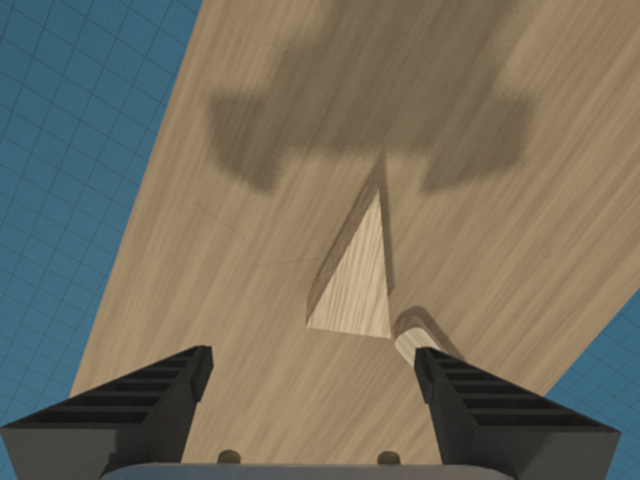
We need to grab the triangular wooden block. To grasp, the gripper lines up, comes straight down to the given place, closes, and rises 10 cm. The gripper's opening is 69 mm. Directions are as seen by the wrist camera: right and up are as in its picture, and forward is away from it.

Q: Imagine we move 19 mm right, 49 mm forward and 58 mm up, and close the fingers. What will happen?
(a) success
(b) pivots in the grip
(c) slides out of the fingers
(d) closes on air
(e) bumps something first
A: a

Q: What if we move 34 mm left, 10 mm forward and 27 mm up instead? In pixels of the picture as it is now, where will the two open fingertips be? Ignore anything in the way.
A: (128, 275) and (315, 276)

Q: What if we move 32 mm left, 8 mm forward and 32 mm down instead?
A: (132, 437) and (321, 439)

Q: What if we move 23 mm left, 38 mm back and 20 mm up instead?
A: (81, 317) and (357, 319)
